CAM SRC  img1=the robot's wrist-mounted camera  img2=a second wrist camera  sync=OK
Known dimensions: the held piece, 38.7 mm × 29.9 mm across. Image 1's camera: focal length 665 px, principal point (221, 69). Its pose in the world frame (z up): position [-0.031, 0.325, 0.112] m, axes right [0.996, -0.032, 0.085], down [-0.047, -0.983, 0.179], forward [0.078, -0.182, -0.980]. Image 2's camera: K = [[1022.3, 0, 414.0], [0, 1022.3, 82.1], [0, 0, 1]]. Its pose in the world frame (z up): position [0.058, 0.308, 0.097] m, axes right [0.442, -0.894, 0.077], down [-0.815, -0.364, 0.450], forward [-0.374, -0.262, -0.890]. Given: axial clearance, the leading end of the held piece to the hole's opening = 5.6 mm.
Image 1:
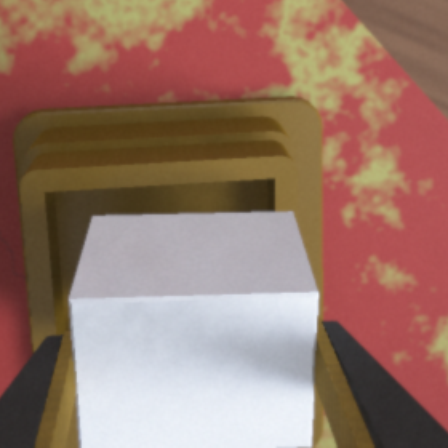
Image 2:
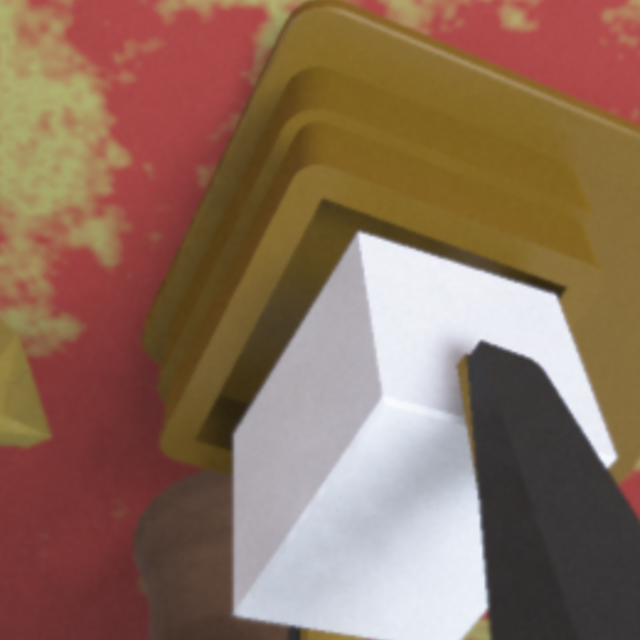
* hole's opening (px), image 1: (165, 271)
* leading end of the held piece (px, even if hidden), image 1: (194, 279)
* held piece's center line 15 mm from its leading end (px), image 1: (194, 328)
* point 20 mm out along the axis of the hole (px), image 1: (165, 324)
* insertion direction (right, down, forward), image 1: [-0.09, -0.18, 0.98]
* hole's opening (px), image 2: (376, 365)
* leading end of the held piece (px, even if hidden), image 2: (391, 362)
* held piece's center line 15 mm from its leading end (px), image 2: (406, 452)
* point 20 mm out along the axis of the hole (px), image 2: (383, 475)
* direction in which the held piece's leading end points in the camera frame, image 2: [-0.14, -0.52, 0.84]
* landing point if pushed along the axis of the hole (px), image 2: (389, 335)
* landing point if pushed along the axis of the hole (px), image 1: (193, 266)

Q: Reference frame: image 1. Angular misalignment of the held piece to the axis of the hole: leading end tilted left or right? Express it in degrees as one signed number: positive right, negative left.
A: 2

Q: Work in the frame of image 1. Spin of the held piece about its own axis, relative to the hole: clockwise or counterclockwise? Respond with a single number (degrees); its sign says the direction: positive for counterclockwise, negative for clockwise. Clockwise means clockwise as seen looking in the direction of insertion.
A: -1

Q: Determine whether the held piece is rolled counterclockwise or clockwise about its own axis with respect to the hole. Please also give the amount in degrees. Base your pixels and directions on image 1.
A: 1° clockwise

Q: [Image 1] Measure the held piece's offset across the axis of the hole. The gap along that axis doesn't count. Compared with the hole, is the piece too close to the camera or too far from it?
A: Too close

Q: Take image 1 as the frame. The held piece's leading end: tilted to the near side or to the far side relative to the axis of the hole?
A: near side

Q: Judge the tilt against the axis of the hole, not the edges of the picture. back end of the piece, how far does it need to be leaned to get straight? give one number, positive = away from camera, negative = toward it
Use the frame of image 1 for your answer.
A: -5°
